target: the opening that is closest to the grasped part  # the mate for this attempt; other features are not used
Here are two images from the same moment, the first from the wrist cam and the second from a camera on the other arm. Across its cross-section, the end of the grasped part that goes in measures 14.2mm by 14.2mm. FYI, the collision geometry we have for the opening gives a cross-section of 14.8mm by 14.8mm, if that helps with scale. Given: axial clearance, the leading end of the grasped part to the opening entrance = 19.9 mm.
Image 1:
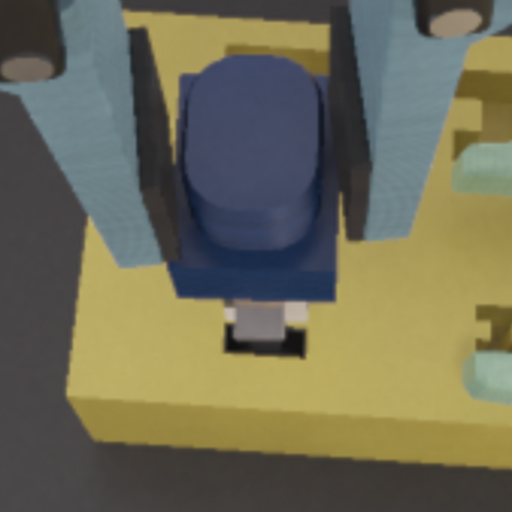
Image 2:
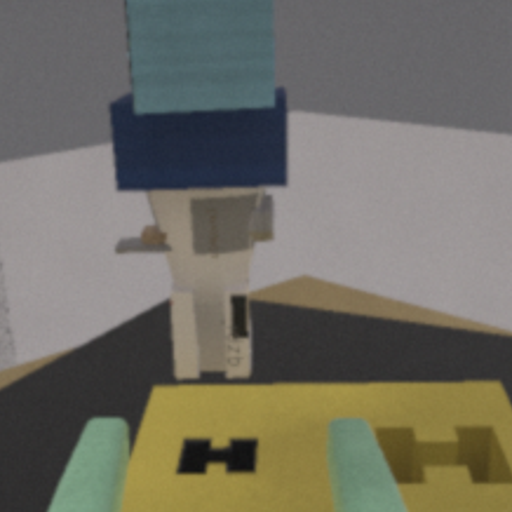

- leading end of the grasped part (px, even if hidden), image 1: [268, 282]
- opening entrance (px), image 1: [267, 315]
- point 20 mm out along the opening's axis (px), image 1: [268, 283]
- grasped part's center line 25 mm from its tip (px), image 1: [263, 233]
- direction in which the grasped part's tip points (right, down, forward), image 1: [0.02, 0.33, 0.94]
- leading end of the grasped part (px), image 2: [214, 366]
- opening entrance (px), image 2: [218, 455]
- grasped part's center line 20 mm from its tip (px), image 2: [209, 266]
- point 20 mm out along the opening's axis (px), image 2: [213, 365]
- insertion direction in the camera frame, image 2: [0.04, 0.88, 0.47]
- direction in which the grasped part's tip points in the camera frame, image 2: [0.04, 0.91, 0.42]
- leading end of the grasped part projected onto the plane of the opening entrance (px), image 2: [218, 455]
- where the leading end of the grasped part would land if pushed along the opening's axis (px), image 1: [267, 315]

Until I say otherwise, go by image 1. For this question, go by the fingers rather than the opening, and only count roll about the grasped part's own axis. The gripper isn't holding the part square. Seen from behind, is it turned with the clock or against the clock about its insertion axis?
It's turned with the clock.

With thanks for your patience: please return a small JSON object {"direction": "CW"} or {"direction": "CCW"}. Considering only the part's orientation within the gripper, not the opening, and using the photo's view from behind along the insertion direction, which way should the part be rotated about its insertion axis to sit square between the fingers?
{"direction": "CCW"}

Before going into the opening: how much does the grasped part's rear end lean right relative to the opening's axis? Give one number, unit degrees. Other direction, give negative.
-3
